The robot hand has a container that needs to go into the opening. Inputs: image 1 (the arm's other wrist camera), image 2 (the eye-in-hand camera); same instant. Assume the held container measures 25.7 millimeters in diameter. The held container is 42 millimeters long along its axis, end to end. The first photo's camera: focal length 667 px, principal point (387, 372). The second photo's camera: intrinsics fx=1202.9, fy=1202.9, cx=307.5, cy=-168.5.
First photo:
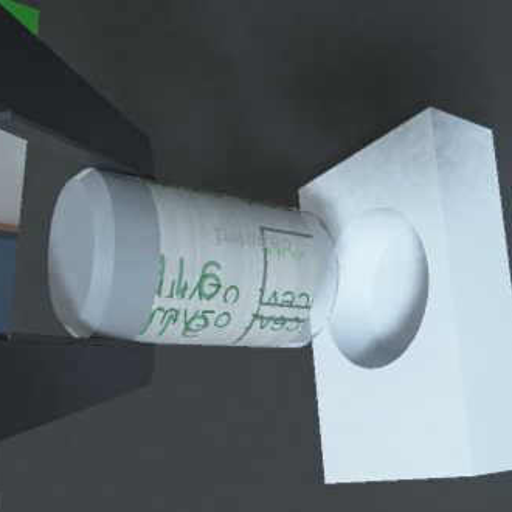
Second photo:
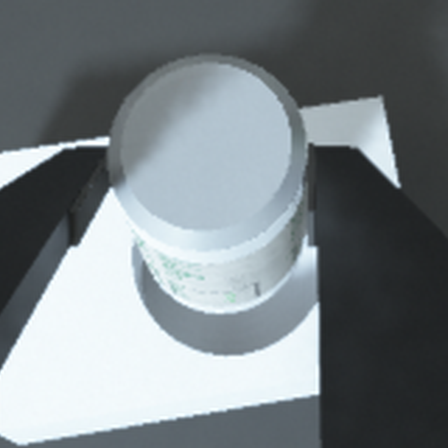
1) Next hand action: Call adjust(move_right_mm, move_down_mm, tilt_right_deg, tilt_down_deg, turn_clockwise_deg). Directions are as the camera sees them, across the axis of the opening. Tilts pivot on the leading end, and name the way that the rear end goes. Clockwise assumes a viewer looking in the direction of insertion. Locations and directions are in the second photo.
adjust(0.0, -1.1, 0, 0, 0)
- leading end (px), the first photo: (304, 280)
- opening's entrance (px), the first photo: (371, 288)
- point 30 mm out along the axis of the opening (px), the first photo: (245, 275)
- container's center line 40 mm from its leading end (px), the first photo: (85, 255)
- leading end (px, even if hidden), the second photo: (224, 228)
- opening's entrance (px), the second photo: (231, 249)
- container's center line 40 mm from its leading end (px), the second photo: (207, 149)
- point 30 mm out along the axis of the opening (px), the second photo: (220, 200)
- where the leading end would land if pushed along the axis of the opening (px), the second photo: (230, 256)
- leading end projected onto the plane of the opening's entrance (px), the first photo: (375, 288)
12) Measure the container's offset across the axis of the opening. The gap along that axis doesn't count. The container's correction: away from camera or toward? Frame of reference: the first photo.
Away from the camera.
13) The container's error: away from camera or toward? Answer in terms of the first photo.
Toward the camera.
